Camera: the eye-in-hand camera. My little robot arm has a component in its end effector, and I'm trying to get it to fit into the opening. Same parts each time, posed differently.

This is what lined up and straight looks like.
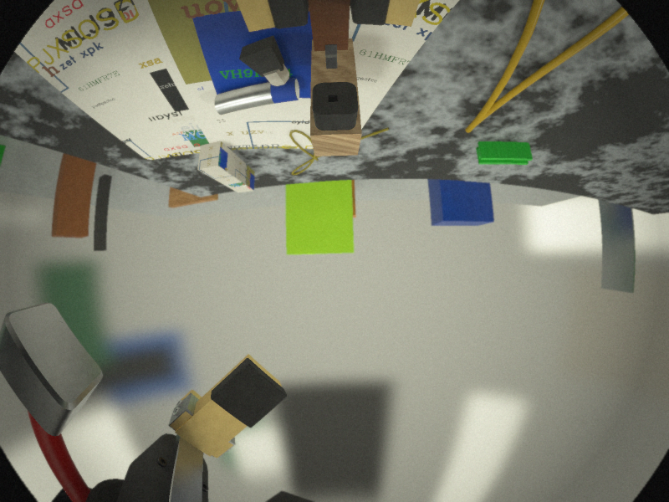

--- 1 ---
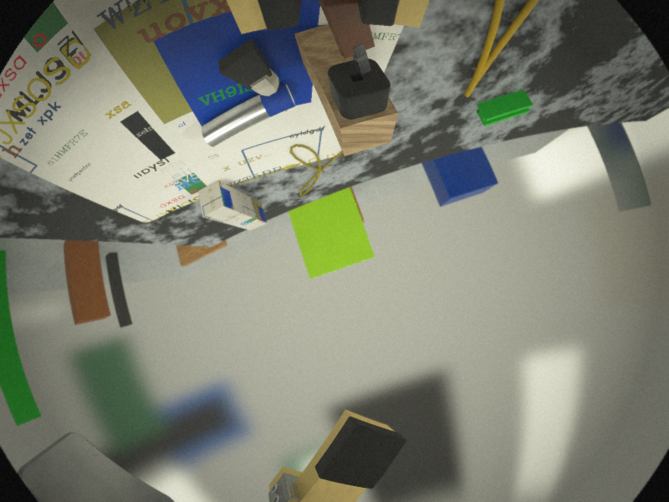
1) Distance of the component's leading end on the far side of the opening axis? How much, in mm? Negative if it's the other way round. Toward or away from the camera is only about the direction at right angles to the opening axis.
1

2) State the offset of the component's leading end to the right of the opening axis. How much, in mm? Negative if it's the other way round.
3
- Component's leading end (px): (363, 70)
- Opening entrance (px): (356, 77)
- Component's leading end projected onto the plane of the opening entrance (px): (363, 76)
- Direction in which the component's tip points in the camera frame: [0.29, 0.12, 0.95]

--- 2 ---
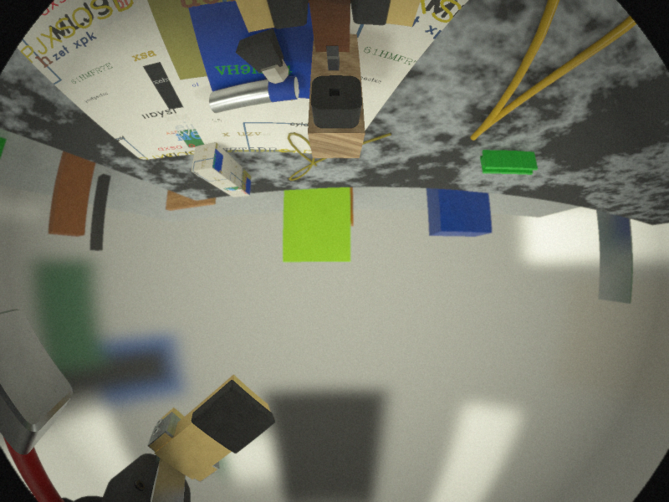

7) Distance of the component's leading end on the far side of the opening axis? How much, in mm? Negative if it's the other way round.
3

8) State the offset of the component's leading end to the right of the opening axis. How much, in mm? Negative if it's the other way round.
0
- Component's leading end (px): (333, 67)
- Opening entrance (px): (334, 92)
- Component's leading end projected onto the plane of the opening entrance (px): (333, 87)
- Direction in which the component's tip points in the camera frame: [0.03, 0.02, 1.00]

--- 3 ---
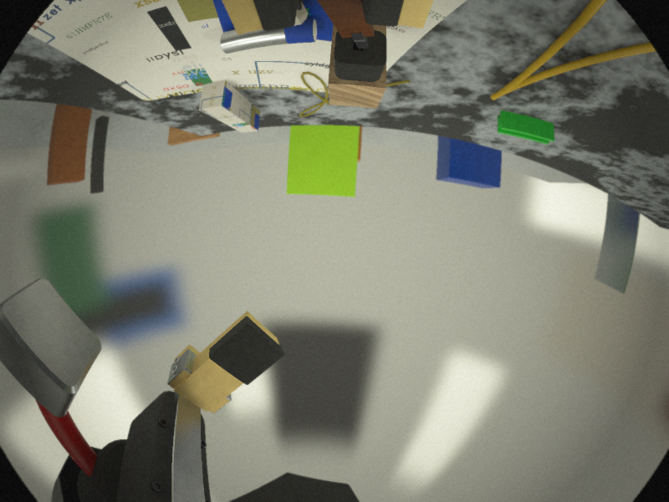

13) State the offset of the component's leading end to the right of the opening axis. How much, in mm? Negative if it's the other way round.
2
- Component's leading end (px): (363, 44)
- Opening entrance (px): (358, 46)
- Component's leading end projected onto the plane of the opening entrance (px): (363, 46)
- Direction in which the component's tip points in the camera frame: [0.29, -0.36, 0.88]

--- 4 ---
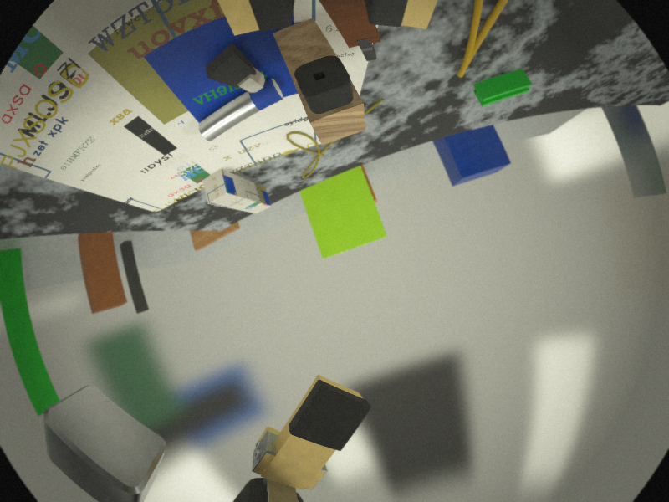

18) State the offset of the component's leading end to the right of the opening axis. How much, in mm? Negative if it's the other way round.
21
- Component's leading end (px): (371, 56)
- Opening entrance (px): (319, 76)
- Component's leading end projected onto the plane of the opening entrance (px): (371, 68)
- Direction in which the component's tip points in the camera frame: [0.37, -0.14, 0.92]

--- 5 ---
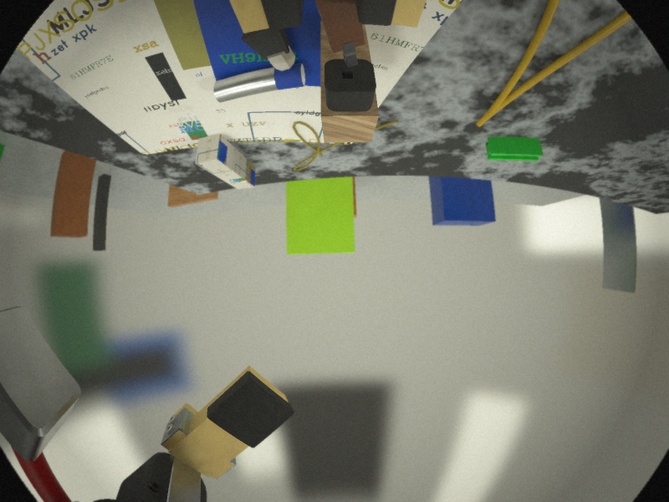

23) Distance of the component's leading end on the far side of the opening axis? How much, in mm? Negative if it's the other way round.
0

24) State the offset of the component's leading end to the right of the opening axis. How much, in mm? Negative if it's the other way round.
1
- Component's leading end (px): (351, 63)
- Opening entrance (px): (347, 75)
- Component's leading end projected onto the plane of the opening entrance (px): (350, 75)
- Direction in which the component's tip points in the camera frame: [0.18, -0.05, 0.98]

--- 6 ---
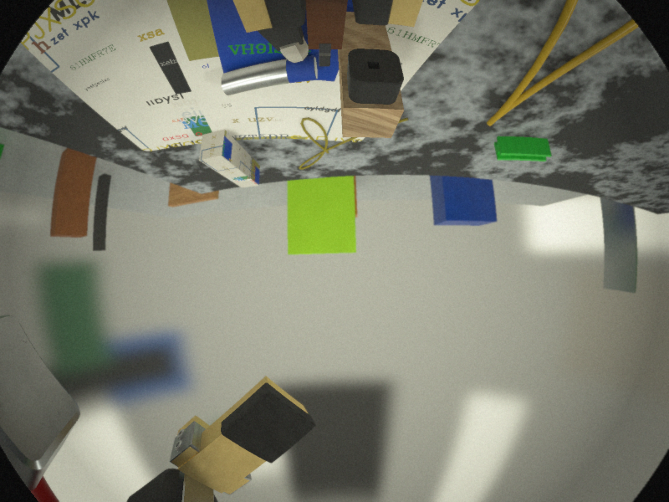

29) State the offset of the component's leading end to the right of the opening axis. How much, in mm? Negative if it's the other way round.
-18
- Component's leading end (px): (324, 63)
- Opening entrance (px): (373, 65)
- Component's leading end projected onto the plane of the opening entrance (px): (324, 63)
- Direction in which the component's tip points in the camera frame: [-0.05, -0.07, 1.00]

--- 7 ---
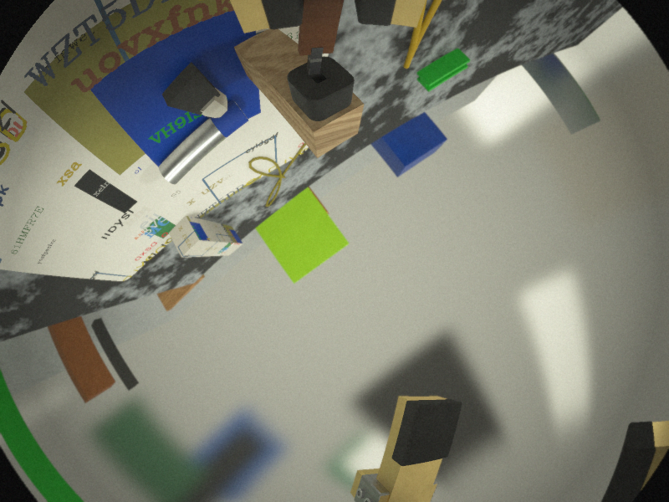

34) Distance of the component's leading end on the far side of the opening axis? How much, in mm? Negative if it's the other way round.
3

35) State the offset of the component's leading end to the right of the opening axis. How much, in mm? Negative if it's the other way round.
-2
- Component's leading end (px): (313, 71)
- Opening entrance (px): (318, 78)
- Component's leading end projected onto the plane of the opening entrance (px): (313, 73)
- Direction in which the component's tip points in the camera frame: [-0.15, 0.10, 0.98]
